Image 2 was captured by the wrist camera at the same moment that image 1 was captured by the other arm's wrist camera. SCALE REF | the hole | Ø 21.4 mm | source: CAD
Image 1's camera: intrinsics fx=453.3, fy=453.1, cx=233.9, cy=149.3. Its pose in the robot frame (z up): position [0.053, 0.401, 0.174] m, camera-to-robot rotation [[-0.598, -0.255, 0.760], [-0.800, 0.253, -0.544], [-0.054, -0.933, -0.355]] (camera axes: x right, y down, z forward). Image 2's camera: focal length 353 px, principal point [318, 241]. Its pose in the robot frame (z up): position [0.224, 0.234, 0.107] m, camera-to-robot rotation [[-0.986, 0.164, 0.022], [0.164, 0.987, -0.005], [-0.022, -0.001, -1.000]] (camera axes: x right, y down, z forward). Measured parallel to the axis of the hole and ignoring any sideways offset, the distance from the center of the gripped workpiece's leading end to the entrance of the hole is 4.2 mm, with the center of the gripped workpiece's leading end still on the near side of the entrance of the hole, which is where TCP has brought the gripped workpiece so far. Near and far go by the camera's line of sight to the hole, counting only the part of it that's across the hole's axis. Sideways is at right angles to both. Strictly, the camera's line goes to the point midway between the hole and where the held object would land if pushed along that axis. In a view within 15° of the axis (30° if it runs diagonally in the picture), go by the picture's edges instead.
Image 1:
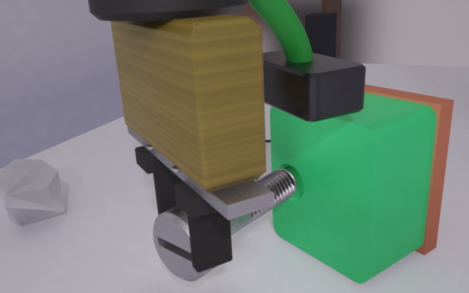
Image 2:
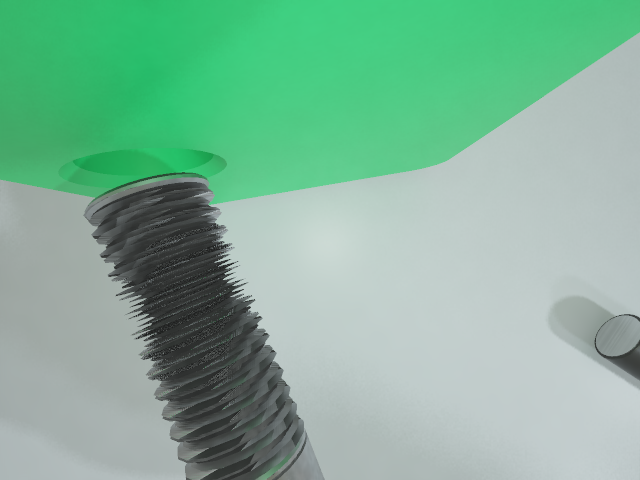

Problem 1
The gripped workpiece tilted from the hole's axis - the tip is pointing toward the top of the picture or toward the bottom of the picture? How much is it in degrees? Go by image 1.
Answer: 7 degrees up
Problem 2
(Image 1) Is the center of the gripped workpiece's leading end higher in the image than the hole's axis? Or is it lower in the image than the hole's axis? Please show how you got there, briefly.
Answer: Tip at [284, 182], hole at [289, 182]
Gap along the axis ≈ 4.2 mm
Pushed straight in, it lands at [289, 180]
Its miss has a component of 2.1 px toward the top of the picture
Scale that way ≈ 1.55 px/mm
Offset = 2.1 / 1.55 = 1.4 mm
Answer: Higher
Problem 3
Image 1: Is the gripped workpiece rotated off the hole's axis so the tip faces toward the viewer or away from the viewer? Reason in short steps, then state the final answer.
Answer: Tip at [284, 182]
50 mm back along its center line: [233, 213]
If it were straight, that would be at [221, 207]
The difference has a component of 7.3 px toward the viewer
At about 0.86 px/mm, that's 7.3 / 0.86 = 8.5 mm
Its tail end leans asin(8.5 / 50) = 10° that way, so its tip points away from the viewer
Answer: Away
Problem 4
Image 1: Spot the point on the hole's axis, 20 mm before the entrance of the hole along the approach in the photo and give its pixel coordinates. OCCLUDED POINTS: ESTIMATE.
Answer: [266, 191]
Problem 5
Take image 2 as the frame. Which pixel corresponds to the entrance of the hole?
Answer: [150, 171]
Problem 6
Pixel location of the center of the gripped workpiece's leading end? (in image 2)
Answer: [149, 194]
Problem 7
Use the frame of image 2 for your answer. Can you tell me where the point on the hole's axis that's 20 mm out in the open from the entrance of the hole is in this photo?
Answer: [169, 288]
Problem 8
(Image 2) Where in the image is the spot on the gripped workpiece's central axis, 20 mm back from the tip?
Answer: [193, 308]
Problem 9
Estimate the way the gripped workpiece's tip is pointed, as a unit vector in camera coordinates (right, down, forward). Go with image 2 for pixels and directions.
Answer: [-0.36, -0.93, 0.00]
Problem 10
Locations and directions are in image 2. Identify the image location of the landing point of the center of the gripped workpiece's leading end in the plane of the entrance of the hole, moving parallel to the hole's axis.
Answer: [145, 169]
